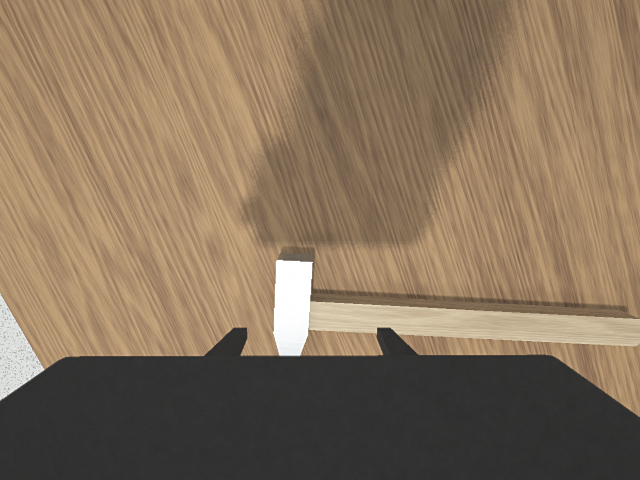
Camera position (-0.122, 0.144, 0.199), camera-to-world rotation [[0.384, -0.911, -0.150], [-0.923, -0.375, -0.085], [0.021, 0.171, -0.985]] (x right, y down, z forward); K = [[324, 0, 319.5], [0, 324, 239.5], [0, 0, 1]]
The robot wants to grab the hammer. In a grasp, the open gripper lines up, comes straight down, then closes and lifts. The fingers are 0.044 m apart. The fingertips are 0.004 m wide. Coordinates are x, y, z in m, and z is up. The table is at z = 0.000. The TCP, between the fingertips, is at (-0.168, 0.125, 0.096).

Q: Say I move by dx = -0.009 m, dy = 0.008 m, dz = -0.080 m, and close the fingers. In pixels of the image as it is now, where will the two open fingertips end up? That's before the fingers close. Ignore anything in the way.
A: (256, 279) and (331, 279)

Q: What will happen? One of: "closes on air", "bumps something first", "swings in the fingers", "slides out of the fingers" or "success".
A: success
